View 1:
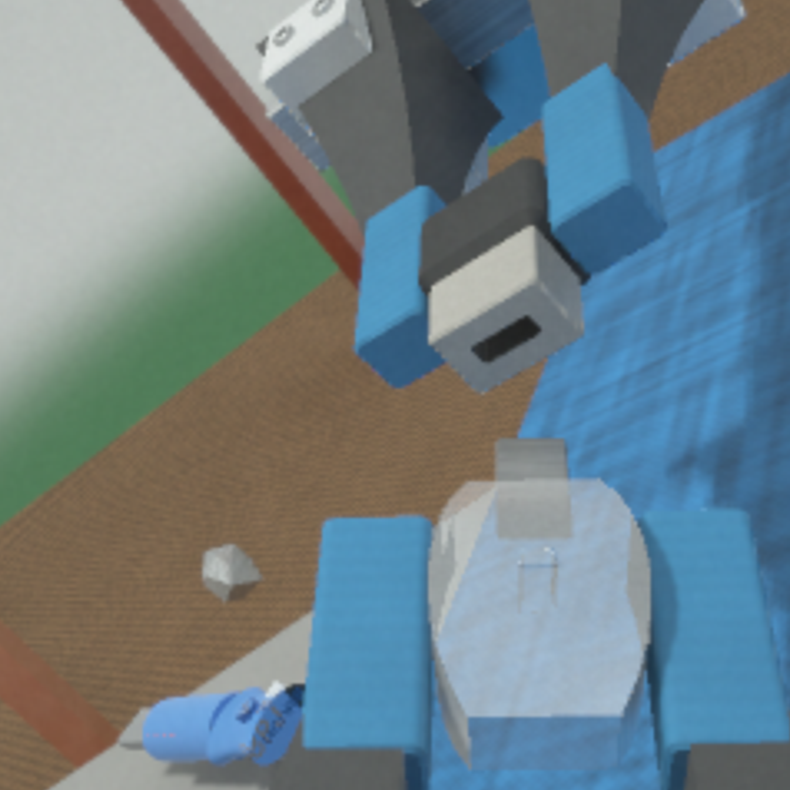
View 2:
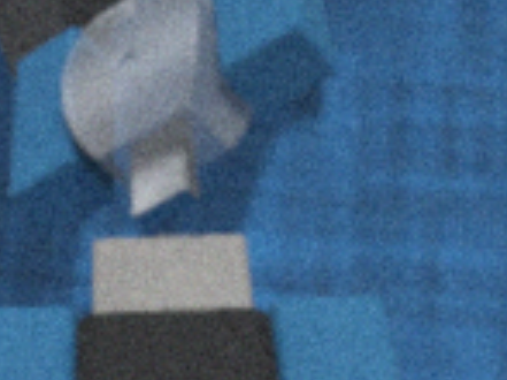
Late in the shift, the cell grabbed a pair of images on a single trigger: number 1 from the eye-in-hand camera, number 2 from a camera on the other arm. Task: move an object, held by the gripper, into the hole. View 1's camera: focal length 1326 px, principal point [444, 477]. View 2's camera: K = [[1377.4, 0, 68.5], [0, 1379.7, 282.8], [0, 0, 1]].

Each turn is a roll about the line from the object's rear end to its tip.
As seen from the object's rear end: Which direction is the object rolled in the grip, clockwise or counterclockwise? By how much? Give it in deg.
0.0°
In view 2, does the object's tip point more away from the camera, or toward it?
Toward
